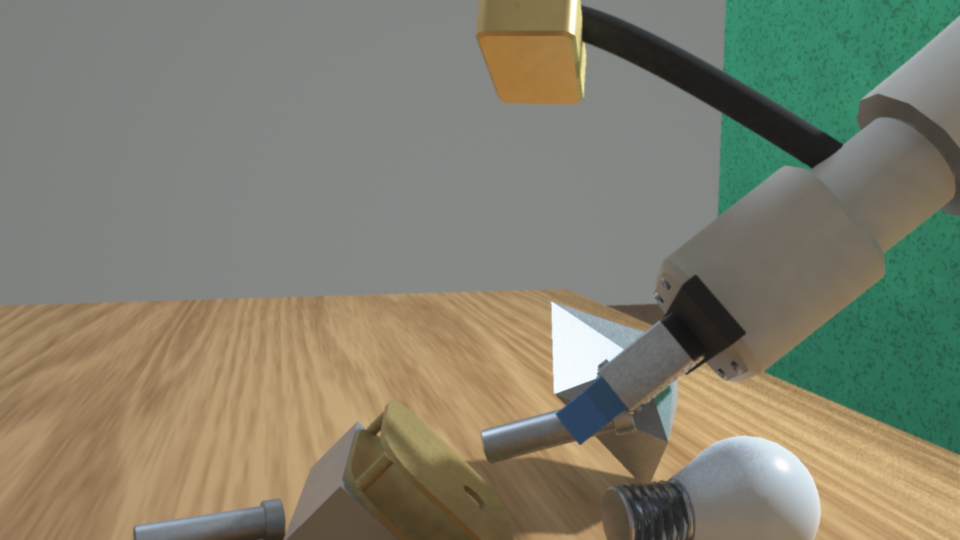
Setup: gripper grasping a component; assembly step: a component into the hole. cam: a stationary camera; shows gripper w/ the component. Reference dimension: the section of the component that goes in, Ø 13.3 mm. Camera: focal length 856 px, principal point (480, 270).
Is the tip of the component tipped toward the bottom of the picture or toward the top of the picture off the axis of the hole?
up
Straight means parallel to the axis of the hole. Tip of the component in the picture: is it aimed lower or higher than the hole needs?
higher
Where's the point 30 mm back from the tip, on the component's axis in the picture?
(559, 427)
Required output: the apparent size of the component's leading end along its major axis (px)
31 px
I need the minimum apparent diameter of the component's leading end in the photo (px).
5 px
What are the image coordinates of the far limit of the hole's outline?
(478, 495)
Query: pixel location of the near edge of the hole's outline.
(473, 501)
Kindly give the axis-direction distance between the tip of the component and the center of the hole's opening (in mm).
16.7 mm
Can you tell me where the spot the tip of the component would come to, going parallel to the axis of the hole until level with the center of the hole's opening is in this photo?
(455, 477)
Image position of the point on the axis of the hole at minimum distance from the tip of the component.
(506, 468)
